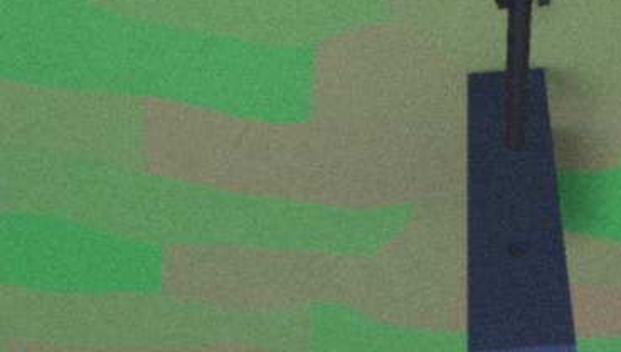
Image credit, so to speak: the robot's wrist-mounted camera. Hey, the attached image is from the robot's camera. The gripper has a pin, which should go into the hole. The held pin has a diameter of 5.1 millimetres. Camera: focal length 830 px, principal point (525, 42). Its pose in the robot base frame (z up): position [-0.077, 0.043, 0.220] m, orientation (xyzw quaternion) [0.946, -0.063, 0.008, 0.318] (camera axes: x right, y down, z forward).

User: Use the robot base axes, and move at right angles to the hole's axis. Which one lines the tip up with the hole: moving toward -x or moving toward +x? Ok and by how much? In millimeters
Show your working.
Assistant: Move to the right ≈ -1.5 mm, along [1.00, -0.06, -0.03]
Move further from the camera ≈ -12.5 mm, along [-0.03, 0.00, -1.00]
x: -1.5 × 1.0 + -12.5 × -0.03 = -1.1 mm
So: -x, 1.1 mm

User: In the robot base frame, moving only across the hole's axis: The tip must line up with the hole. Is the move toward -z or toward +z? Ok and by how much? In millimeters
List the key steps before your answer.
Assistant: Move to the right ≈ -1.5 mm, along [1.00, -0.06, -0.03]
Move further from the camera ≈ -12.5 mm, along [-0.03, 0.00, -1.00]
z: -1.5 × -0.03 + -12.5 × -1.0 = 12.5 mm
So: +z, 12.5 mm

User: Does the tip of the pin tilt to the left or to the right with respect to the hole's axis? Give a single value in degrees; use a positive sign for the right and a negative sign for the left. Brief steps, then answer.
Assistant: Tip at (514, 146)
30 mm back along its center line: (518, 47)
If it were straight, that would be at (505, 47)
The difference has a component of 12.9 px to the right
At about 4.6 px/mm, that's 12.9 / 4.6 = 2.8 mm
Its tail end leans asin(2.8 / 30) = 5° that way, so its tip points to the left
So: -5

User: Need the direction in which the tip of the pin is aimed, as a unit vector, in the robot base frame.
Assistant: [-0.15, -0.99, 0.00]

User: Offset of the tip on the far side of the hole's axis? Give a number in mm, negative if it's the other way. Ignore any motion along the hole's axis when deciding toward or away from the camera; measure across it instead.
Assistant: 12.5

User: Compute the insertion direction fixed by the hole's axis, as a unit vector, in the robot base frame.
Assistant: [-0.06, -1.00, 0.00]

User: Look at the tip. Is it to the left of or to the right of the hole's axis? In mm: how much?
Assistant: right, 1.5 mm

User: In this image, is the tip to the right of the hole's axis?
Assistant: yes

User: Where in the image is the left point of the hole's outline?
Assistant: (507, 250)

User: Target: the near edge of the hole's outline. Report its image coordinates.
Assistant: (518, 258)

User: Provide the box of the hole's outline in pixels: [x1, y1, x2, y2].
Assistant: [507, 240, 529, 258]

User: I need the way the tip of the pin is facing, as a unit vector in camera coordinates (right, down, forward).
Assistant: [-0.03, 0.80, 0.60]

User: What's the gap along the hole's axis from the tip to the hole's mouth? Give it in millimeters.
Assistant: 22.3 mm

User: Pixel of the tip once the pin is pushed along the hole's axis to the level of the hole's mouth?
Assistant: (520, 209)

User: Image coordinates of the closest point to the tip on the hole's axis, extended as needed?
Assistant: (511, 185)

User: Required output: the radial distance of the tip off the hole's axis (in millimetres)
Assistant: 12.6 mm
